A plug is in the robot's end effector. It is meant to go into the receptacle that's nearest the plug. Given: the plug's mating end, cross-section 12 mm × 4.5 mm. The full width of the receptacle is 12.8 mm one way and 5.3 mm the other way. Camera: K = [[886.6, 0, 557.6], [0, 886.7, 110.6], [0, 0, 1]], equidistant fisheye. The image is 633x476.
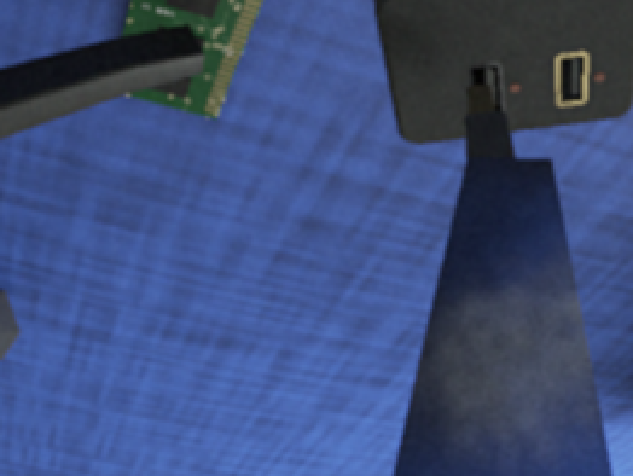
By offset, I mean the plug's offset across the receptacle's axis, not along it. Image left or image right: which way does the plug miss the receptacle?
Image left
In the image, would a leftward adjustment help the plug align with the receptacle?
No
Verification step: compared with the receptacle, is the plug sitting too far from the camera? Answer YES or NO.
NO
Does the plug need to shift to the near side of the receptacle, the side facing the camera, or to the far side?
far
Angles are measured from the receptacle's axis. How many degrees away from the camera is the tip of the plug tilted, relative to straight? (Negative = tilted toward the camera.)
8.7°
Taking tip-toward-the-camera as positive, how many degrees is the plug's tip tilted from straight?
-8.7 degrees
